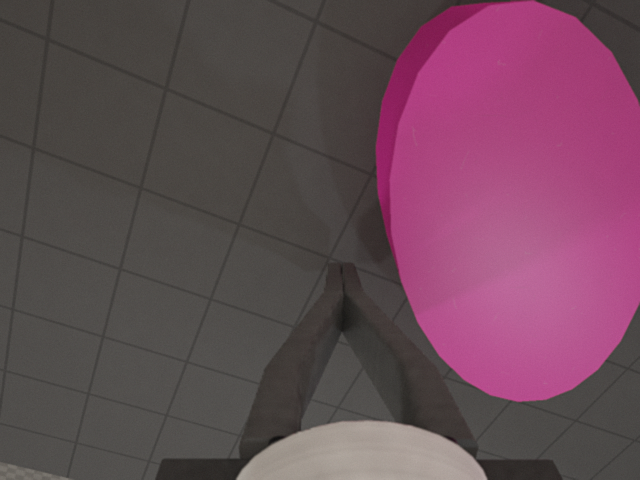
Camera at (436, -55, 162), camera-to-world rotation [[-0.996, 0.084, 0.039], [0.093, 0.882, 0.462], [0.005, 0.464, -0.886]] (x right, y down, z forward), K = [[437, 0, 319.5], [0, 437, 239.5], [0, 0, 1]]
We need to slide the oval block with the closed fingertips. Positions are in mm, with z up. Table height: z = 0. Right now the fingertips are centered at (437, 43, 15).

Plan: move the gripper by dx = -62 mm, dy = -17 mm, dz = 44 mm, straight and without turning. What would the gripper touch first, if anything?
The oval block

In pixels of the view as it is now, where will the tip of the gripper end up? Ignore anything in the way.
(559, 302)

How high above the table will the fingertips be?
59 mm
